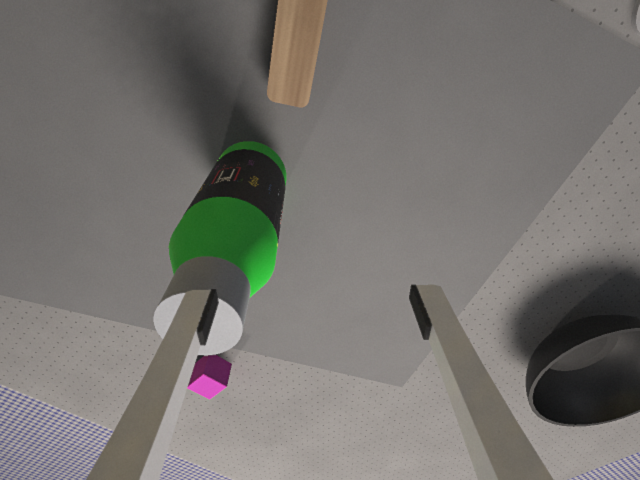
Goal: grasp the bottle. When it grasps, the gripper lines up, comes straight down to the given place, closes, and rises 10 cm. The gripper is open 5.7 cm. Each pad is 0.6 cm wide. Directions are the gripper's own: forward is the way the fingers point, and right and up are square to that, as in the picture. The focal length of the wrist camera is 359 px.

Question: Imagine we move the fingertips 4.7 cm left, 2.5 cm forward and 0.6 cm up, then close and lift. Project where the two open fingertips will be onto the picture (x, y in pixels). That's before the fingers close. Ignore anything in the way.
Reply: [92, 236] and [259, 233]

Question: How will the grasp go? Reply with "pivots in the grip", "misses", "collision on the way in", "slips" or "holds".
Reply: misses
